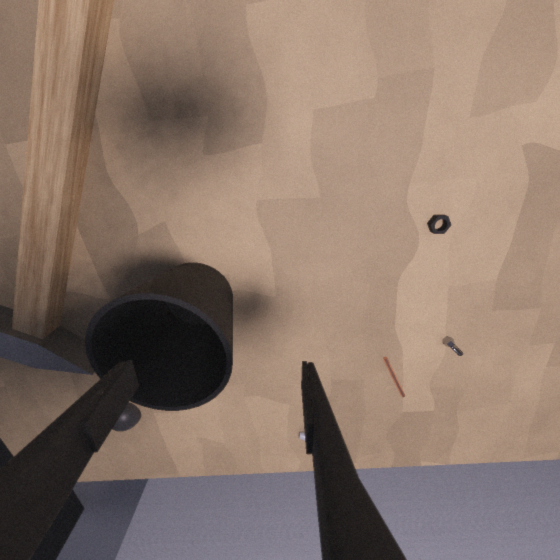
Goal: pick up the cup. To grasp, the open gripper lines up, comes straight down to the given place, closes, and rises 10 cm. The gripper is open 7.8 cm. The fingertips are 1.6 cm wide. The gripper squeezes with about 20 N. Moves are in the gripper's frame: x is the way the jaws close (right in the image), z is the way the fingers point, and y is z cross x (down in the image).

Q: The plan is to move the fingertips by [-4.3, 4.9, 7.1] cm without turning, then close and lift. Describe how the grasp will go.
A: It slips out as the fingers close.

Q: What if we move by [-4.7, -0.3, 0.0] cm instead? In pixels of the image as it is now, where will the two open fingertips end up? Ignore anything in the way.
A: [35, 366] and [201, 367]

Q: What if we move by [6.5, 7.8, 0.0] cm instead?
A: [274, 477] and [409, 478]

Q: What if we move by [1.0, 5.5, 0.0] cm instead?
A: [175, 450] and [317, 451]

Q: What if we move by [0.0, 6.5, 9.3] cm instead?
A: [202, 355] and [293, 355]

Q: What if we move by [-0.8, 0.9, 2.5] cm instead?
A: [146, 352] and [284, 353]

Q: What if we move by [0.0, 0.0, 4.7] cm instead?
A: [171, 320] and [297, 320]

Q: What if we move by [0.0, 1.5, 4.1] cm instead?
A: [172, 344] and [296, 345]

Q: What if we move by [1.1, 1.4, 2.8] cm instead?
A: [182, 357] and [316, 358]
